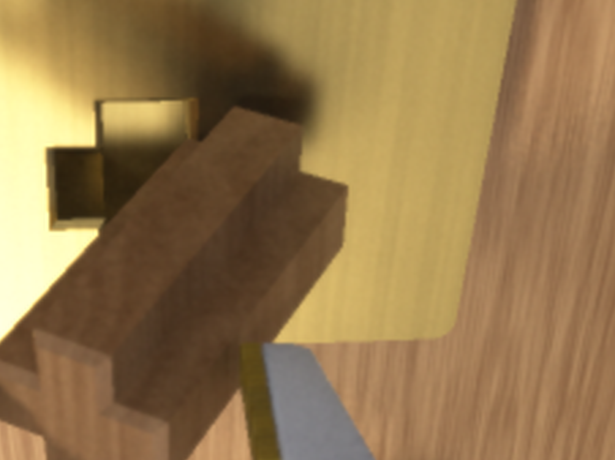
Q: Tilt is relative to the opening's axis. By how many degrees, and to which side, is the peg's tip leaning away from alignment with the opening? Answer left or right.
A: 32 degrees, right

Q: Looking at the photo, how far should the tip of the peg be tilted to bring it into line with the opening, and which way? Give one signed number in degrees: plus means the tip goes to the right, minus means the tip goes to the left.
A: -32°

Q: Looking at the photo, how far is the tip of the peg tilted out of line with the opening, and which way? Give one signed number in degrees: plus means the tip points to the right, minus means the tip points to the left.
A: 32°

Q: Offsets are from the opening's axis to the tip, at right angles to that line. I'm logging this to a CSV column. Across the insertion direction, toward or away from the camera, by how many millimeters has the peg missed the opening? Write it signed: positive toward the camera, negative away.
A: 1

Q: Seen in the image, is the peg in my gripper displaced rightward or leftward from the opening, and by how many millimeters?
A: Rightward, 15 mm

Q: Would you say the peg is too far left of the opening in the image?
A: No
